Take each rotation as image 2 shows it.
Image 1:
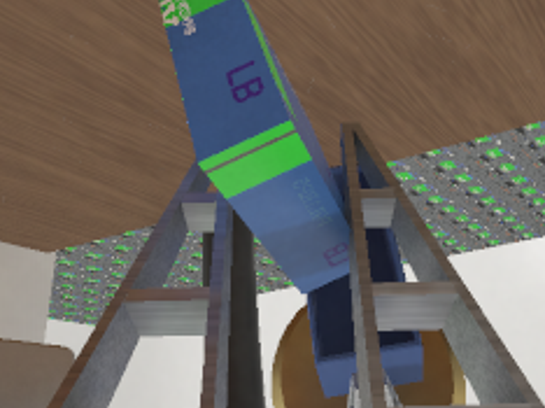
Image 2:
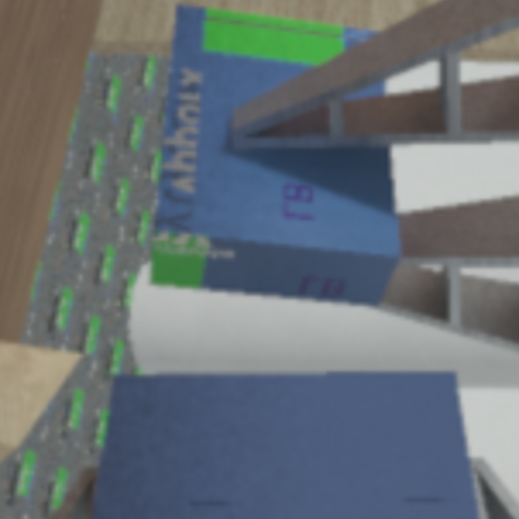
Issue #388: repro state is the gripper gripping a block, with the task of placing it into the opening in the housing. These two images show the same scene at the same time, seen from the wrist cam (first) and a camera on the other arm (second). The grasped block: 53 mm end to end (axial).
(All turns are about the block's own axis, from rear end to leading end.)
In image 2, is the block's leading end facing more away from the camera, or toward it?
toward
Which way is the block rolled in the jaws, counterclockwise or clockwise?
clockwise
